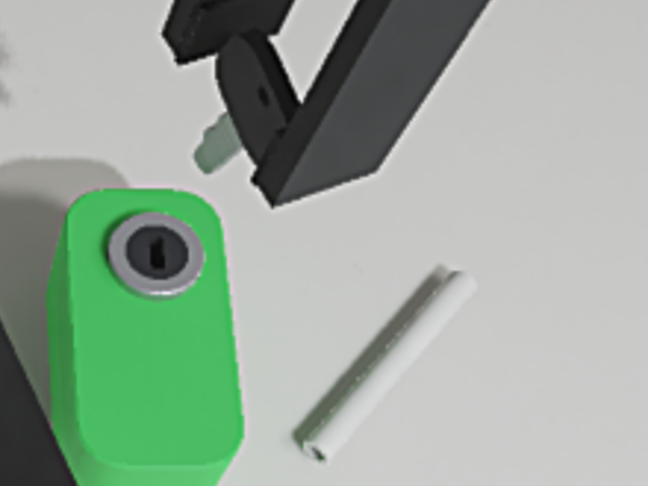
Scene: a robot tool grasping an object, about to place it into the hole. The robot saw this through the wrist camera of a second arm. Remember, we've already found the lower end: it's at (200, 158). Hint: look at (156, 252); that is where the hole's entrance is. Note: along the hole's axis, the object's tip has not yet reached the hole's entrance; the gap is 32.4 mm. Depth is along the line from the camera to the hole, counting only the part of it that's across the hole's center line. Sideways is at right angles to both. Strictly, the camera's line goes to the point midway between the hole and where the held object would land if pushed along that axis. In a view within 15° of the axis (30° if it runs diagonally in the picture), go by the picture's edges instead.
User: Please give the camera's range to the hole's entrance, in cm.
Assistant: 33.8 cm
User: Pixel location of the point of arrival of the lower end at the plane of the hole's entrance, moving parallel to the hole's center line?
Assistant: (168, 241)
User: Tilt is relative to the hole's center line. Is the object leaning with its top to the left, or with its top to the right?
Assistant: Top to the right
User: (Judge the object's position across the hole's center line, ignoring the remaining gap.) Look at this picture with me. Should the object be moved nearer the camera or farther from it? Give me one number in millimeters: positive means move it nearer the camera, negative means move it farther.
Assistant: +3.5 mm
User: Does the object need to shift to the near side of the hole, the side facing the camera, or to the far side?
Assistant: near
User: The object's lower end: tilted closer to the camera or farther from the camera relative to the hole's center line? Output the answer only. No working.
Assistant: farther
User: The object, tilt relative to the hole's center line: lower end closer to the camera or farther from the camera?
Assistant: farther
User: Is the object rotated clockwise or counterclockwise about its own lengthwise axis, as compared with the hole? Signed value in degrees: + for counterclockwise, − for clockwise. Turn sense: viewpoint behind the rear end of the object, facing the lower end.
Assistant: 23
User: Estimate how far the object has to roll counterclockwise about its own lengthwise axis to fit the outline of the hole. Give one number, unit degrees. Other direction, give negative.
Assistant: -23
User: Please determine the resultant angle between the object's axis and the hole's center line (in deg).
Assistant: 20 degrees
